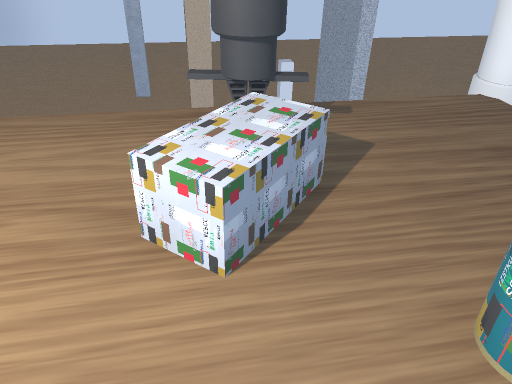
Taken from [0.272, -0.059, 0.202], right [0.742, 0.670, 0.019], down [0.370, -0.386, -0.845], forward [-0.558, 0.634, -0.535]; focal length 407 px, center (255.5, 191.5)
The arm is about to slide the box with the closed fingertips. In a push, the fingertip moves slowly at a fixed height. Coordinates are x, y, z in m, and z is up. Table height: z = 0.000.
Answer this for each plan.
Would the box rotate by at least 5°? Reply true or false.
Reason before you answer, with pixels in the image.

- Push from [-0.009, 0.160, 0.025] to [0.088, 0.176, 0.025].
Center of mass: [241, 169]
Path: [188, 152] to [276, 181]
Looking along the push, its line passes 0.017 m left of the center of mass.
Pushing on the left turns it clockwise.
Answer: true
